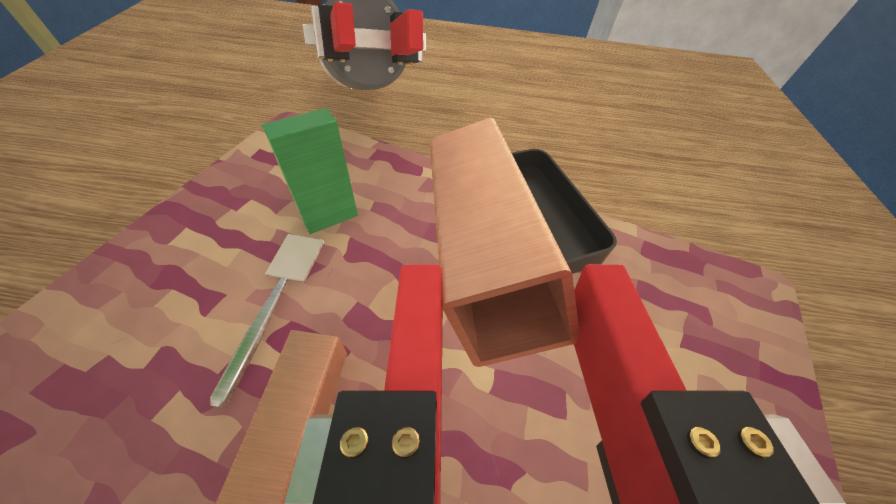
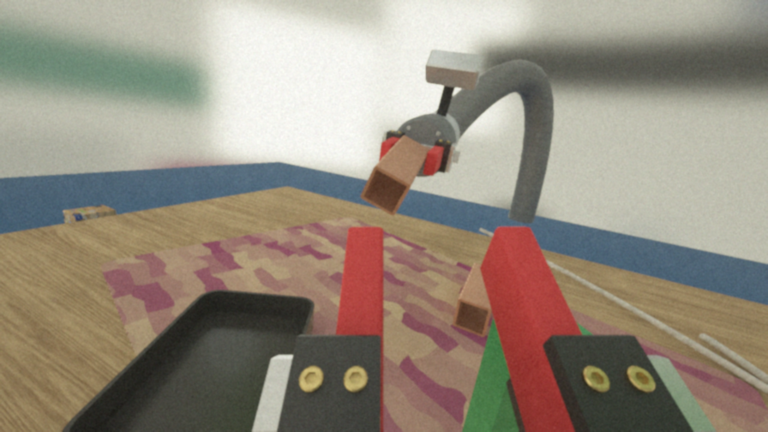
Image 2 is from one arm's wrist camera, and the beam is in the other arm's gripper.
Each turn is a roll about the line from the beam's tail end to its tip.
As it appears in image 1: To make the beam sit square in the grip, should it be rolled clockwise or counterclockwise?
Clockwise
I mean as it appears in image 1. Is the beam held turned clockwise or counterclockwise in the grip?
Counterclockwise
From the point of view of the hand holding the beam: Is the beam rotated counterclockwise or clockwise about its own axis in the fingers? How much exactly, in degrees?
Counterclockwise, 18 deg
